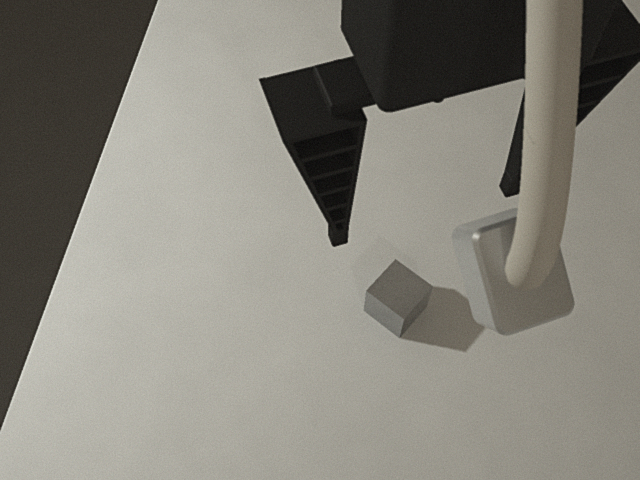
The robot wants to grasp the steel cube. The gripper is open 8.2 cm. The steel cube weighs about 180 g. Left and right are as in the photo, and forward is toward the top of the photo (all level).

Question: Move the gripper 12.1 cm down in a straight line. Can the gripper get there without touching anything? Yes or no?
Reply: No
